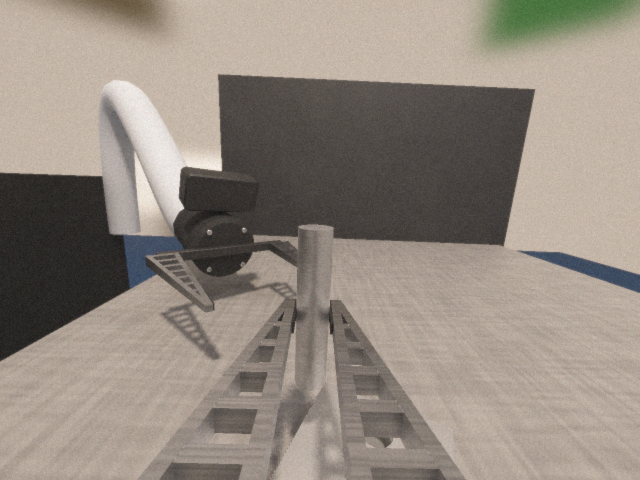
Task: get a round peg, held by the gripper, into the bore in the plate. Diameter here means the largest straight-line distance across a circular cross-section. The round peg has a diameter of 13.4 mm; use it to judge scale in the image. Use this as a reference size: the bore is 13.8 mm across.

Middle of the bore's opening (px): (376, 432)
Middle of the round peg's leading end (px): (310, 378)
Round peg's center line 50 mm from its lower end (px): (314, 267)
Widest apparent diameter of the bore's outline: 34 px
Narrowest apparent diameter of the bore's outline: 26 px
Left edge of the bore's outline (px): (361, 429)
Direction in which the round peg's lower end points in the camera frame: [-0.04, 0.98, 0.21]
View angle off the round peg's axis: 49°
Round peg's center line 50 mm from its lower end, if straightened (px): (314, 267)
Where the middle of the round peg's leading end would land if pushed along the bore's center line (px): (308, 428)
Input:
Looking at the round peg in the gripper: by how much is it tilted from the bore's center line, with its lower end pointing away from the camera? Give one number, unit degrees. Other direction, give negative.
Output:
0
